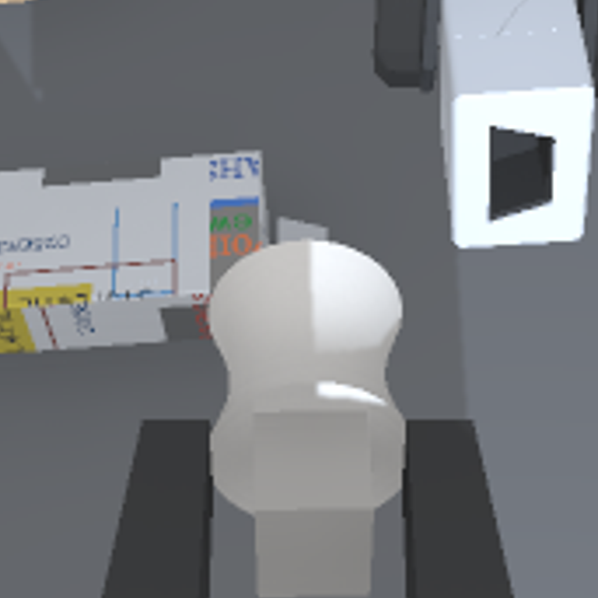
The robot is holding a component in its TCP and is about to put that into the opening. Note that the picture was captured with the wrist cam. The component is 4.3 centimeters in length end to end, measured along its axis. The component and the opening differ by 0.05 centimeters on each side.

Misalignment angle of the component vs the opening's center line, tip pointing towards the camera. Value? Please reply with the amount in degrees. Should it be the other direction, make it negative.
0
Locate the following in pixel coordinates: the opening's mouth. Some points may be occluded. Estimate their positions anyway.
(521, 173)
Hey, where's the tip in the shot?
(302, 254)
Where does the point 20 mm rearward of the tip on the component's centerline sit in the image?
(307, 381)
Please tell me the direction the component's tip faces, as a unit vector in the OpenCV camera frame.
[-0.03, -0.77, 0.64]
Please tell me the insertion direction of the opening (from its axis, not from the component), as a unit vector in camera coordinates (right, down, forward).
[-0.01, -0.78, 0.63]
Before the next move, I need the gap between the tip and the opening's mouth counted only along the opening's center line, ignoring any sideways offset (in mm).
11
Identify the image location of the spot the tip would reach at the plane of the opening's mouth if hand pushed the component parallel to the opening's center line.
(301, 193)
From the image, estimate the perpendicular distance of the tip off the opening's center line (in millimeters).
26
